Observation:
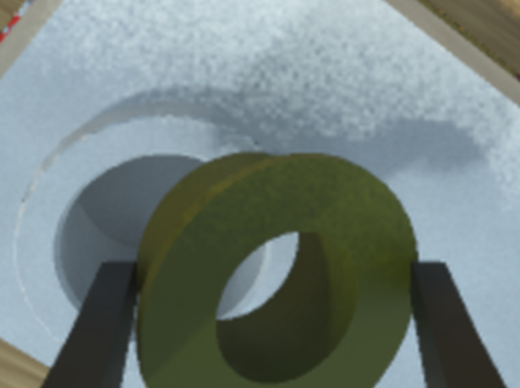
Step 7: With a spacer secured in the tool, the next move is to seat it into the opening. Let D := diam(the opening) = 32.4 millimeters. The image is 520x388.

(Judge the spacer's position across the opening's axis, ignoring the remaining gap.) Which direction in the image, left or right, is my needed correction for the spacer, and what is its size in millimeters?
Left, 10.6 mm

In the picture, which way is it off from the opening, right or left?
right

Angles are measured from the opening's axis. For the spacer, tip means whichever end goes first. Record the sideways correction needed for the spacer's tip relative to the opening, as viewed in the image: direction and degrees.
Right, 21°

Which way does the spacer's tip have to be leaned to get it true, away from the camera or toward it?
Toward

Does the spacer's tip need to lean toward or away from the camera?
It needs to lean toward the camera.

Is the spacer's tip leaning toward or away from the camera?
It's leaning away from the camera.

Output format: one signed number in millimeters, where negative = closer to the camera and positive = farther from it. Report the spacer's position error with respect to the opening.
-7.4

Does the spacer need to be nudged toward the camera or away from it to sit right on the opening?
Away from it

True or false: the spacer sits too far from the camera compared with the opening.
False
